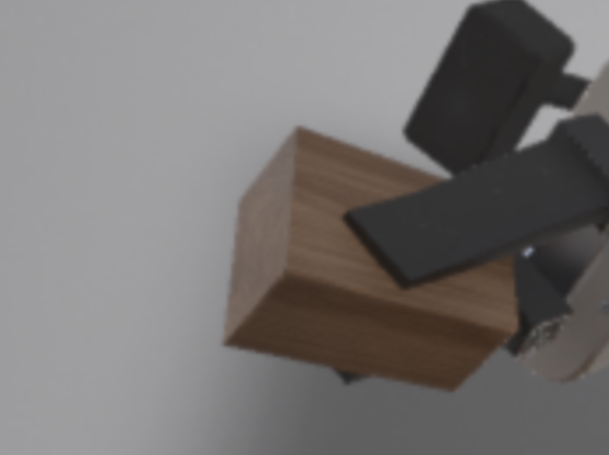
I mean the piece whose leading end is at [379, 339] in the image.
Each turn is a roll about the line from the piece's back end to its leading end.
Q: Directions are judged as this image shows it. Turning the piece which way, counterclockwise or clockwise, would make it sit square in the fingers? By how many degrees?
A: Counterclockwise, 8 deg
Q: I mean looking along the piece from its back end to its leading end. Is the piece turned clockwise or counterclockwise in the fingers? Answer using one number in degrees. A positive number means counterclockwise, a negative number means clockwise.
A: +8
